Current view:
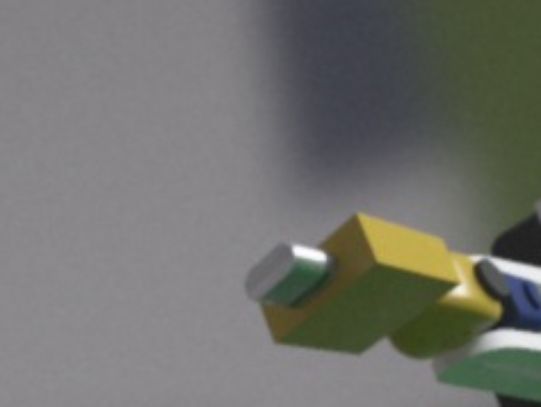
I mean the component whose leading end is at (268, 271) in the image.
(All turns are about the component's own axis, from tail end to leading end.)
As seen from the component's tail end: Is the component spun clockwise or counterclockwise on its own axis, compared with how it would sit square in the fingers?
Clockwise
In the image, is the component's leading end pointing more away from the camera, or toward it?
Toward
